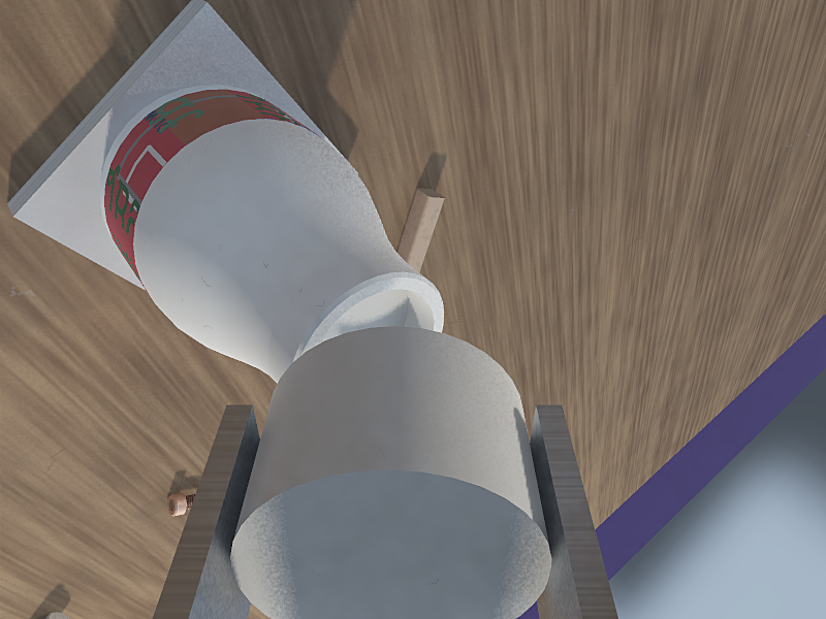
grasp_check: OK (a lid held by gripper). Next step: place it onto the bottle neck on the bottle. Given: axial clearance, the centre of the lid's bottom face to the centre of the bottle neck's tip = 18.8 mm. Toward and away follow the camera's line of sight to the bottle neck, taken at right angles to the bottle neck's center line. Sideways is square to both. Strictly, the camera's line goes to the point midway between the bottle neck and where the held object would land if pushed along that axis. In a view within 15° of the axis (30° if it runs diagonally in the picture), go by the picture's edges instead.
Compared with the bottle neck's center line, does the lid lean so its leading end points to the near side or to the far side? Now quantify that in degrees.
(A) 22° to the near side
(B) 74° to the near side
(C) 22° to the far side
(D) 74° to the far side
C

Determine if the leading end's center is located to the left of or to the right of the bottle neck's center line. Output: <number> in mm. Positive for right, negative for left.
-5.6

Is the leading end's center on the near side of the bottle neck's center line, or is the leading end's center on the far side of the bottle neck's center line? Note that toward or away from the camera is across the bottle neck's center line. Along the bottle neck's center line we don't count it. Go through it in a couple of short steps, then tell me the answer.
Leading end at (396, 424), bottle neck at (374, 354)
Gap along the axis ≈ 18.8 mm
Pushed straight on, it lands at (336, 358)
Its miss has a component of 23.6 px to the near side
Scale that way ≈ 3.43 px/mm
Offset = 23.6 / 3.43 = 6.9 mm
=> Near side

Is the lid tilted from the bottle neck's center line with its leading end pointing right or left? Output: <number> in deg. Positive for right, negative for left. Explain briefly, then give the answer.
Leading end at (396, 424)
20 mm back along its center line: (393, 534)
If it were straight, that would be at (479, 514)
The difference has a component of 74.5 px left
At about 7.43 px/mm, that's 74.5 / 7.43 = 10.0 mm
Its back end leans asin(10.0 / 20) = 30° that way, so its leading end points right
=> 30
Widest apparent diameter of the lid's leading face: 253 px
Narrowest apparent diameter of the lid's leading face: 177 px
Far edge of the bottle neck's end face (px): (407, 390)
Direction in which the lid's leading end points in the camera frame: [0.00, -0.59, 0.81]
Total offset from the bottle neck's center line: 8.8 mm
